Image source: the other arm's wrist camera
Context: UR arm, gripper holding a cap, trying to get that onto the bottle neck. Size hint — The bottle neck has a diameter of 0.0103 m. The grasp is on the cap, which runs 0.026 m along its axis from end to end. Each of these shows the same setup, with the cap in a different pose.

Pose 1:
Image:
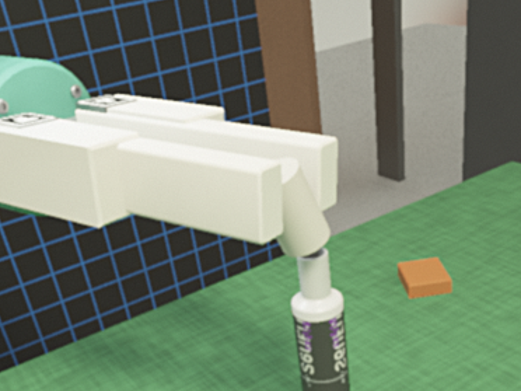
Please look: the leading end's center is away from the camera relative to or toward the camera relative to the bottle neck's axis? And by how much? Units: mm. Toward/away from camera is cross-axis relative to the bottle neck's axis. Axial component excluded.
Toward, 1 mm
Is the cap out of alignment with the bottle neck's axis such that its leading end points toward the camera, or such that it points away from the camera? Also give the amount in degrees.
Away, 9.4 degrees
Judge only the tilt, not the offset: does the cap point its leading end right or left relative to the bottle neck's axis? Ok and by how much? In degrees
Right, 17.4 degrees

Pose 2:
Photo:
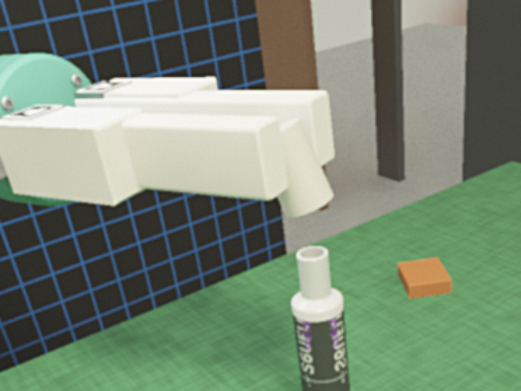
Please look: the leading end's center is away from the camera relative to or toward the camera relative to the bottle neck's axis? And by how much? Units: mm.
Away, 5 mm
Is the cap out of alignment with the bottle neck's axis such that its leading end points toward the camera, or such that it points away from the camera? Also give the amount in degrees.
Toward, 7.8 degrees
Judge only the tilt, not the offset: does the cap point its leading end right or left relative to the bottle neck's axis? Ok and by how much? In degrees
Right, 18.9 degrees

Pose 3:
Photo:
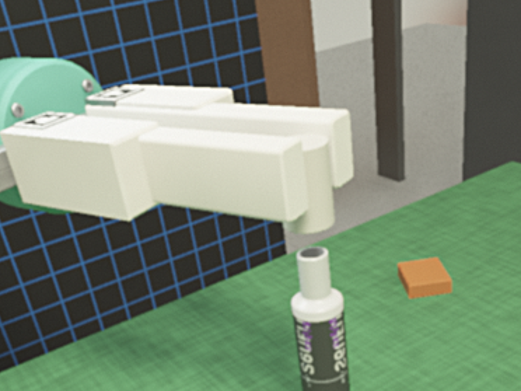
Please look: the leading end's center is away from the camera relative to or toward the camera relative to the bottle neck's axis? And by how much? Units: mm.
0 mm
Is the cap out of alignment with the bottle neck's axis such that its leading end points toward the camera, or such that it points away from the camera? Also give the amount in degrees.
0.0 degrees
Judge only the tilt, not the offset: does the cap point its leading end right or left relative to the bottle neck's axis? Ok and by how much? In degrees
0.0 degrees

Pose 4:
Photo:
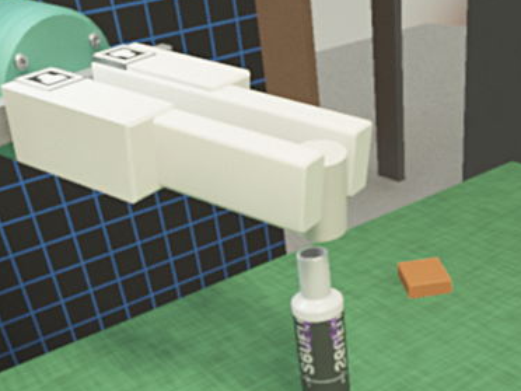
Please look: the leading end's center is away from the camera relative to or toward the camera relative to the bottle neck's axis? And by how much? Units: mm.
0 mm
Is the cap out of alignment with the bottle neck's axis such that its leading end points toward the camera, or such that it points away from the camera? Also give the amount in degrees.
Away, 9.5 degrees
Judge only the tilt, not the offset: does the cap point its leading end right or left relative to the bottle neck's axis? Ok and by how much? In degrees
Left, 3.0 degrees

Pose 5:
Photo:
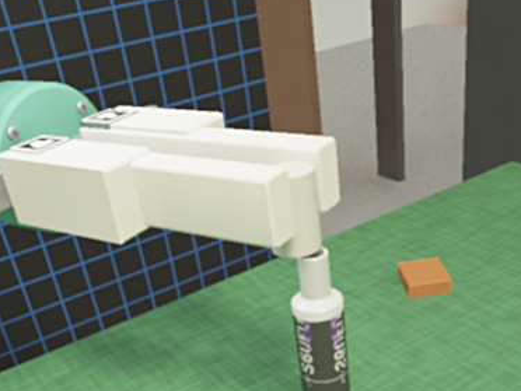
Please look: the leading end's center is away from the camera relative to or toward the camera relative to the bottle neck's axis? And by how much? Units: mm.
Away, 1 mm
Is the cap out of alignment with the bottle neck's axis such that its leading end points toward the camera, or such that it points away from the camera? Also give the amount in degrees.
Toward, 1.8 degrees
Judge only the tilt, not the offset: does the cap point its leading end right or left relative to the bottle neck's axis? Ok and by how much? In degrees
Right, 0.3 degrees

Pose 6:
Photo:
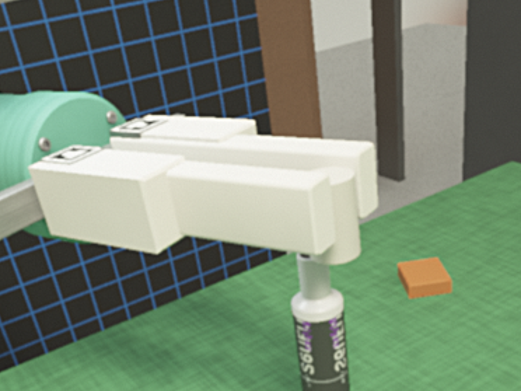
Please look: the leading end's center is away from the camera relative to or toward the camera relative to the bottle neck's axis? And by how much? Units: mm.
Toward, 3 mm
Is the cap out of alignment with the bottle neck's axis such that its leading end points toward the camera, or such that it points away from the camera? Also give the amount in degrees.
Toward, 0.7 degrees
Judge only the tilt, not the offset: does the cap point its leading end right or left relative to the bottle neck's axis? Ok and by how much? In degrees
Right, 1.1 degrees

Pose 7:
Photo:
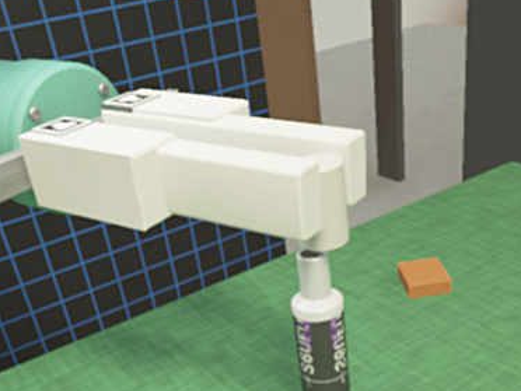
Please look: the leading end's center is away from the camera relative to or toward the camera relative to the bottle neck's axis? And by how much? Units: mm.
Away, 2 mm
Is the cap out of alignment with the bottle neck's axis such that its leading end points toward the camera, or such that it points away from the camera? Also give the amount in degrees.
Away, 1.3 degrees
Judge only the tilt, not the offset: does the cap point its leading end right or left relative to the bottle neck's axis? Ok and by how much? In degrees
Right, 0.8 degrees

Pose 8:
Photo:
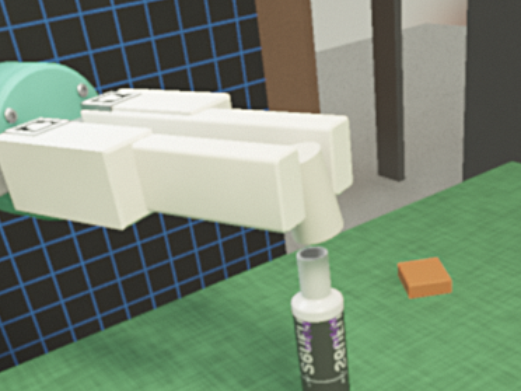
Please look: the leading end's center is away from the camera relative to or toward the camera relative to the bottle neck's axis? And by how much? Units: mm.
Toward, 4 mm
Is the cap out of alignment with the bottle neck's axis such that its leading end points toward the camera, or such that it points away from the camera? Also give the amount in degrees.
Away, 3.0 degrees
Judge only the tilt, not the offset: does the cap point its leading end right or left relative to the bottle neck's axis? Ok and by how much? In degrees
Right, 11.6 degrees
